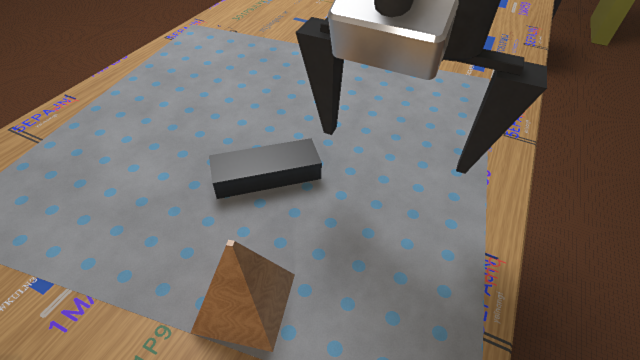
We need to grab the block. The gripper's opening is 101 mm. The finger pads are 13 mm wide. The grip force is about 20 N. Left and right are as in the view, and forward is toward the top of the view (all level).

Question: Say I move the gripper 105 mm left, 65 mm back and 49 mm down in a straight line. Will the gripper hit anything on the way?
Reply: No.
